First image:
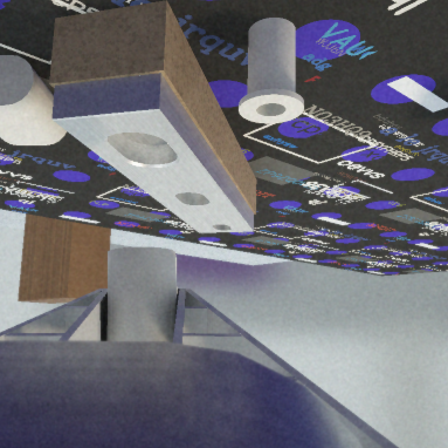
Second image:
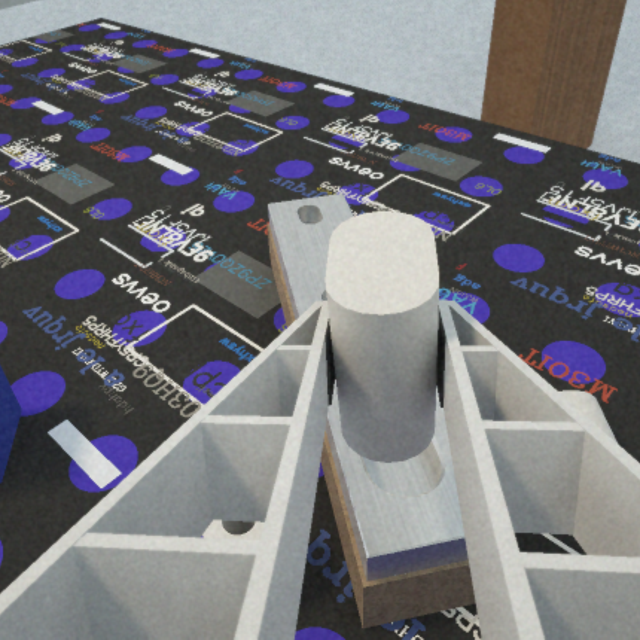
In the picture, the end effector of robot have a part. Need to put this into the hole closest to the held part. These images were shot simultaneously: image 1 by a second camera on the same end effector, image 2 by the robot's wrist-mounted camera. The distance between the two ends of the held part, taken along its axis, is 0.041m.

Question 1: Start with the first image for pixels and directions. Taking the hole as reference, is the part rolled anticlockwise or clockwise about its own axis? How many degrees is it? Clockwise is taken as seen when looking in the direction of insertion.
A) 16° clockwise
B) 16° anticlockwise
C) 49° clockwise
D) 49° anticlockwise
A
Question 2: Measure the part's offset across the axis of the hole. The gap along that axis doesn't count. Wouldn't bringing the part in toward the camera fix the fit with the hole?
No
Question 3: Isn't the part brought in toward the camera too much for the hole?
Yes
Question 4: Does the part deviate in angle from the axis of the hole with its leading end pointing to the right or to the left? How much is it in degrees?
3° left
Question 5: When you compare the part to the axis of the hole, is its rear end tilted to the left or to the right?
right
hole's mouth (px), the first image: (143, 151)
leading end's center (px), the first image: (143, 255)
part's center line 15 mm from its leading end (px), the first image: (143, 302)
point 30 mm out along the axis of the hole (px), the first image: (139, 228)
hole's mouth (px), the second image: (396, 443)
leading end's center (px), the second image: (387, 401)
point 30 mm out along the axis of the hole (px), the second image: (401, 373)
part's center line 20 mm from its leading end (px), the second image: (384, 336)
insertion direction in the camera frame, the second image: [0.05, 0.79, 0.61]
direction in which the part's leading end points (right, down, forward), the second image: [0.11, 0.80, 0.60]
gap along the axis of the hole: 44 mm
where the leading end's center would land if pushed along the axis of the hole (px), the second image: (382, 509)
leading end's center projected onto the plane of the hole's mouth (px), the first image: (150, 128)
